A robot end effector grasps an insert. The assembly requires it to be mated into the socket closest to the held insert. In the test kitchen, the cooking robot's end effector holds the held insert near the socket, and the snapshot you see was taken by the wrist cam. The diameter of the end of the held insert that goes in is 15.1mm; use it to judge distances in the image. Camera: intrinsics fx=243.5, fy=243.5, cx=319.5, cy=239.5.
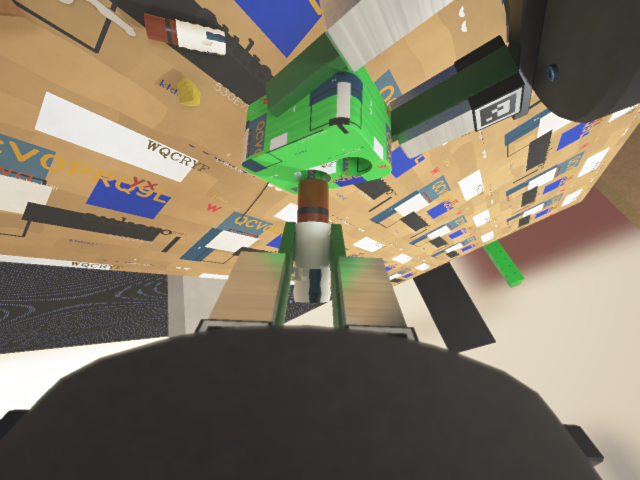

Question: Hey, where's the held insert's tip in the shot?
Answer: (313, 184)
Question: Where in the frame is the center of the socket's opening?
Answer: (313, 177)
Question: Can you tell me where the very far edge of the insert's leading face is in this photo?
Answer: (313, 189)
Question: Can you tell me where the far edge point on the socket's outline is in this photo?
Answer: (312, 185)
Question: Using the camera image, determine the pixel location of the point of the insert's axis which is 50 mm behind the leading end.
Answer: (312, 289)
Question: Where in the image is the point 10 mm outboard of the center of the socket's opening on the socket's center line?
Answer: (312, 197)
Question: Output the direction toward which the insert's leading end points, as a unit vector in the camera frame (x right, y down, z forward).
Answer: [0.01, -0.99, 0.15]
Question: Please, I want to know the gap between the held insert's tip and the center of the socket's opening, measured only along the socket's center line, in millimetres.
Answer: 2.4 mm
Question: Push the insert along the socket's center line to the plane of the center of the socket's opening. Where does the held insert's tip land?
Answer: (313, 179)
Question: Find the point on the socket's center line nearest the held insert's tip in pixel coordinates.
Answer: (313, 182)
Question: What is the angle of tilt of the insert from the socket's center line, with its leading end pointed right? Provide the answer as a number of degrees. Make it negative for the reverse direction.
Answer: -2
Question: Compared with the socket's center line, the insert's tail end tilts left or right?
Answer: right
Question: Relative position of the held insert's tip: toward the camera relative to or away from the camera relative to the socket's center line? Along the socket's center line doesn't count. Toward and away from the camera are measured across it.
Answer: away
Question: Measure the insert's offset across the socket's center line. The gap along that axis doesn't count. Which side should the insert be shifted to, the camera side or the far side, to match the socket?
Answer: The camera side, 1.9 mm.
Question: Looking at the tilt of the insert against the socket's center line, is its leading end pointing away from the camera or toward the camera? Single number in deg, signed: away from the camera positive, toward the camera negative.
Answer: -2
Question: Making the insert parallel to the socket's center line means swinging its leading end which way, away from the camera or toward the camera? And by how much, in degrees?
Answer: away, 2 degrees
